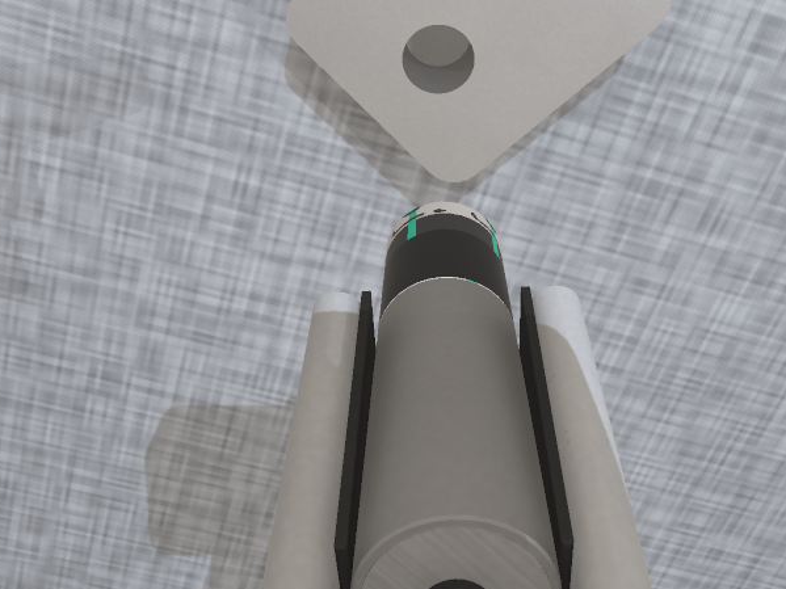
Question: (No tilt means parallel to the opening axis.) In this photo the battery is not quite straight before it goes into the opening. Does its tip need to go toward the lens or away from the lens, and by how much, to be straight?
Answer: Toward the lens, 4°
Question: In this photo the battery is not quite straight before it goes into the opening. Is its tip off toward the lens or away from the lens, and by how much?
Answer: Away from the lens, 4°
